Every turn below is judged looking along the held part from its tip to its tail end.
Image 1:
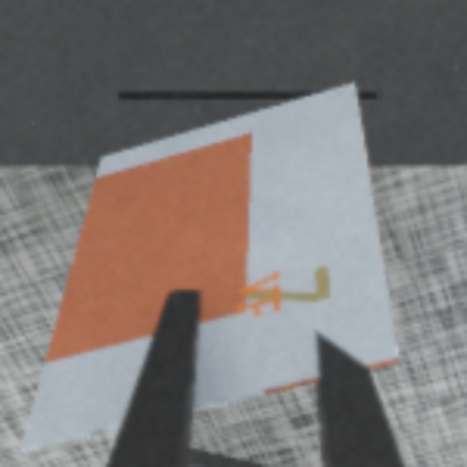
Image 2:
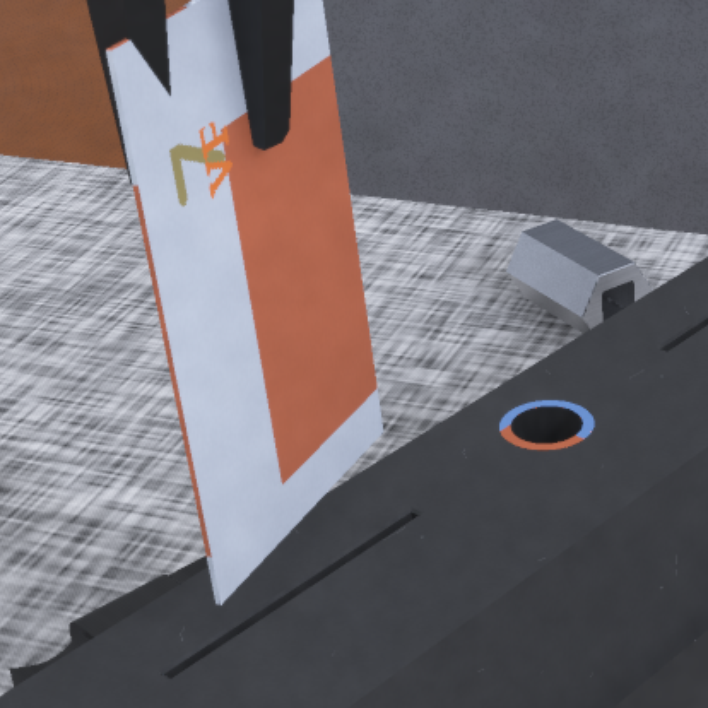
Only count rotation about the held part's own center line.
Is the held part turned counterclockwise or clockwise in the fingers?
clockwise

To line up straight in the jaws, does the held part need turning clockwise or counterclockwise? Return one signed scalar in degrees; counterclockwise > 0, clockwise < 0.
18.1
